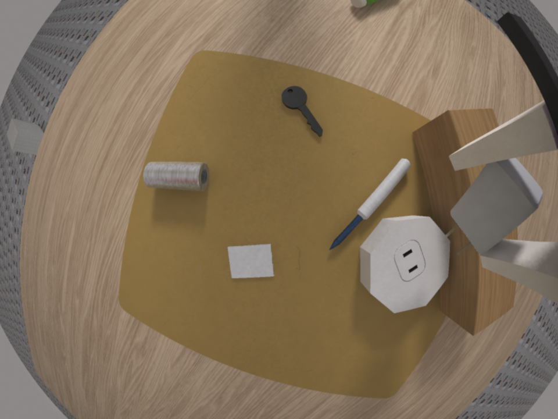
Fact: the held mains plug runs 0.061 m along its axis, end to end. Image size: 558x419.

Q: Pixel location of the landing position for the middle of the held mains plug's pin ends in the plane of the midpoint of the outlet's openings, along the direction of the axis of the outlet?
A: x=428, y=237

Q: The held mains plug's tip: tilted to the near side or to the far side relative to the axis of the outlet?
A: far side

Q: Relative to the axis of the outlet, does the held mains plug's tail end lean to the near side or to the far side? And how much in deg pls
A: near side, 14.7°

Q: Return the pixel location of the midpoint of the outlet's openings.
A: x=410, y=261

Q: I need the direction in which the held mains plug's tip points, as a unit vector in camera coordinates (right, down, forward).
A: [0.09, 0.54, 0.83]

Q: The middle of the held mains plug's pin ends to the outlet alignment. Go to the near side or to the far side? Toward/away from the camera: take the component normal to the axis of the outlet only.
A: near side

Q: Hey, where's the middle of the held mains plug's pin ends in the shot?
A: x=453, y=243

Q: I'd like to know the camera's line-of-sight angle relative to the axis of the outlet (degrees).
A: 33.3°

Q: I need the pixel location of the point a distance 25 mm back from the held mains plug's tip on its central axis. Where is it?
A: x=478, y=220

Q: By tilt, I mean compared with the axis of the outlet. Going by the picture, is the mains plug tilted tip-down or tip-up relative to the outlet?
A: tip-down

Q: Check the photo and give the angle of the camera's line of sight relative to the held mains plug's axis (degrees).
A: 44.3°
